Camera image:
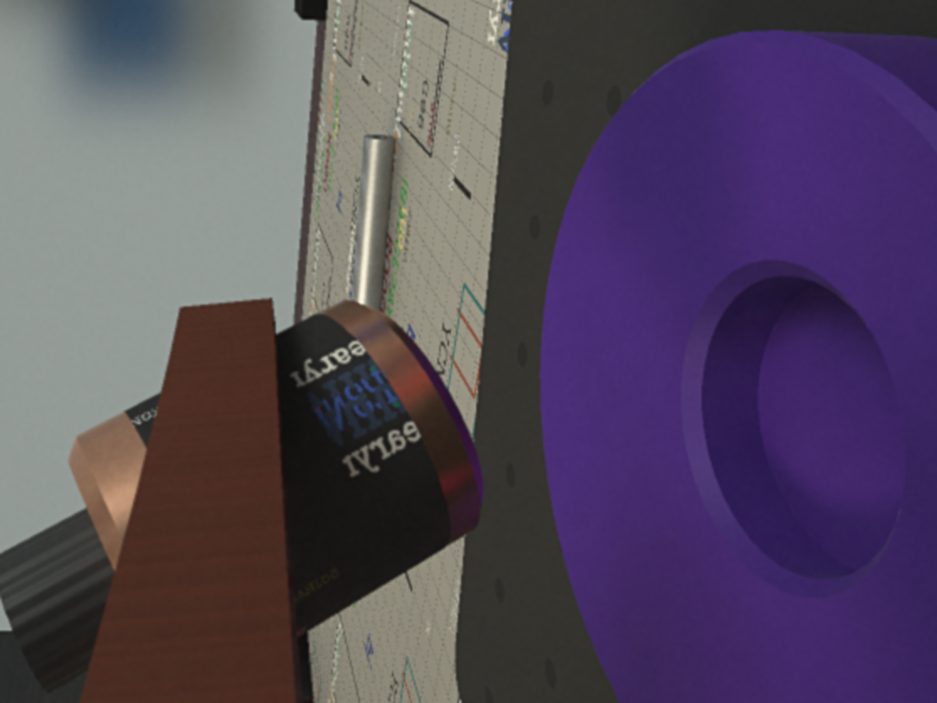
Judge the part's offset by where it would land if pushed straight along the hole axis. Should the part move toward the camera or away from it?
toward
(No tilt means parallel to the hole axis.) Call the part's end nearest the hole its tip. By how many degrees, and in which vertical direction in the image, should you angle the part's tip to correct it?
27° down
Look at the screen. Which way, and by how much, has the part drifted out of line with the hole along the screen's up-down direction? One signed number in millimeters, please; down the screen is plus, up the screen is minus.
-1.9 mm
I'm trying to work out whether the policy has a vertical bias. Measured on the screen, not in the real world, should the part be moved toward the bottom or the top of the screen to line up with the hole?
Bottom
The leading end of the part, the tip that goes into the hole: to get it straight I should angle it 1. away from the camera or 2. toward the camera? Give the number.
2
